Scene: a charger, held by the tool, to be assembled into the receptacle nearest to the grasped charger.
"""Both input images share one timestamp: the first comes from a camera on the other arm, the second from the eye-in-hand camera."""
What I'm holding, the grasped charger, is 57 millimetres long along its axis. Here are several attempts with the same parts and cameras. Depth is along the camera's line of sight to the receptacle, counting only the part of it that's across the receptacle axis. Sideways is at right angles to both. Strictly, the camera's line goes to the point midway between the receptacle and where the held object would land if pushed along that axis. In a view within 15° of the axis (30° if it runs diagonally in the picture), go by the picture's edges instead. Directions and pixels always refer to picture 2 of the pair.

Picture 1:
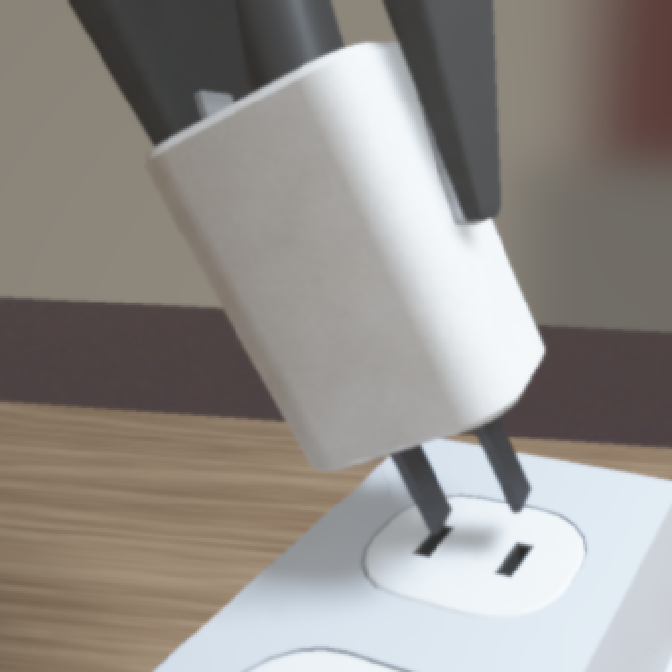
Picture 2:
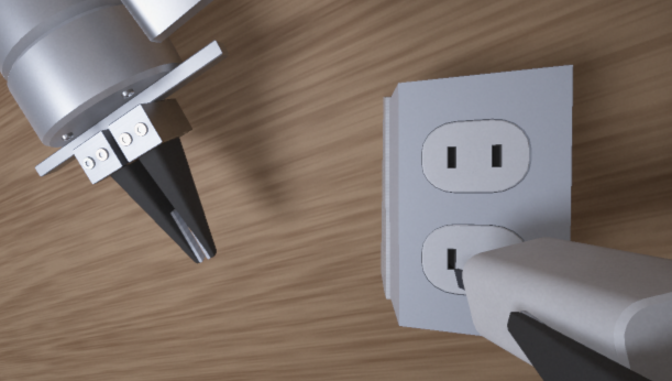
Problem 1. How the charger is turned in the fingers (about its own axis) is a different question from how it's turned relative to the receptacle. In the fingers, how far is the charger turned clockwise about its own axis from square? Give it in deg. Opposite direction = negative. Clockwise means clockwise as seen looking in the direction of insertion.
-13

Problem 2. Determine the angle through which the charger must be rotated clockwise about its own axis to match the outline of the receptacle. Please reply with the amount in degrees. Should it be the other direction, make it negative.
13

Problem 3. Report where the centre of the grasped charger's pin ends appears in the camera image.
(476, 272)

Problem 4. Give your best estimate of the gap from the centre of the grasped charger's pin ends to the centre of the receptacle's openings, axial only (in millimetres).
4.0 mm

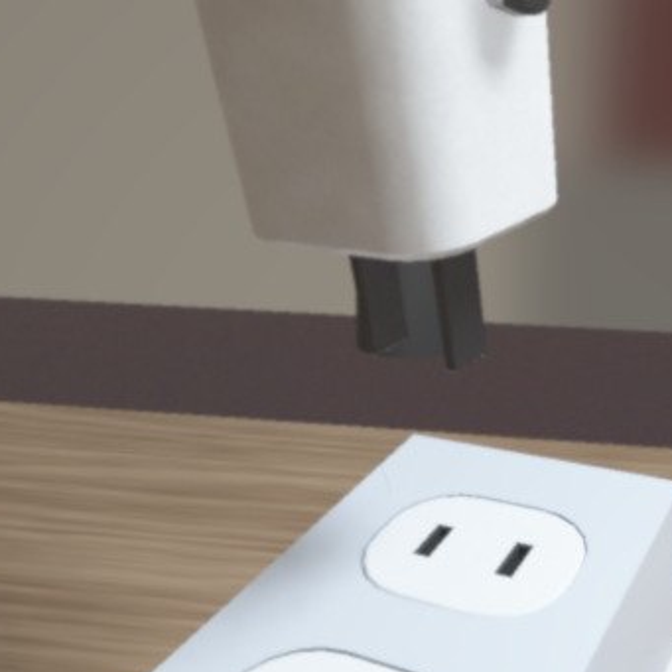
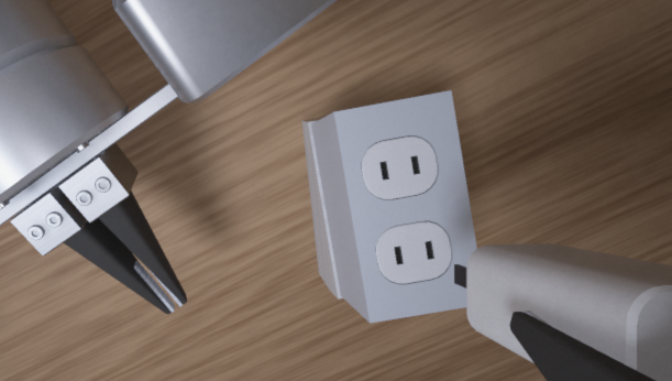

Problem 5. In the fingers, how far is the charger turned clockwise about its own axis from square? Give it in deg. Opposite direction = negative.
0

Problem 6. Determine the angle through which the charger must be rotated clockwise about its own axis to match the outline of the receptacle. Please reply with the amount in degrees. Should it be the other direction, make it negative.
-9

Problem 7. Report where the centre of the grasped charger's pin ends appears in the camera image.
(474, 273)

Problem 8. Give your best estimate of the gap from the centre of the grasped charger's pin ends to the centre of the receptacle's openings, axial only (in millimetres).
28.1 mm

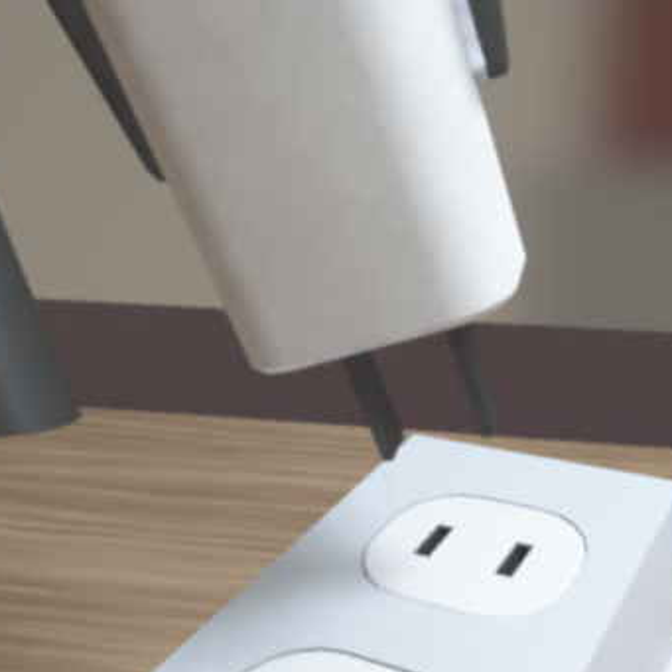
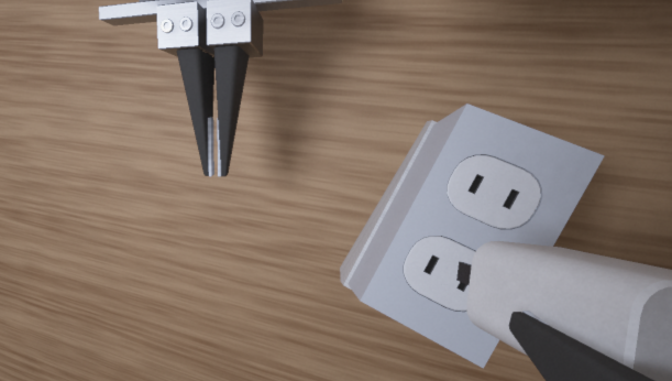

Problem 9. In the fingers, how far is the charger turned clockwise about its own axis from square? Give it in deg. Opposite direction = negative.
7

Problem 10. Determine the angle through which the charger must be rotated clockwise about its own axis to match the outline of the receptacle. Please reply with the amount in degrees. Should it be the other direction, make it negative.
21

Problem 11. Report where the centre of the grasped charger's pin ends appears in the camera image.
(478, 272)

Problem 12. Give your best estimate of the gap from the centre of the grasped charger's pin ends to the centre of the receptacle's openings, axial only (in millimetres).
19.7 mm
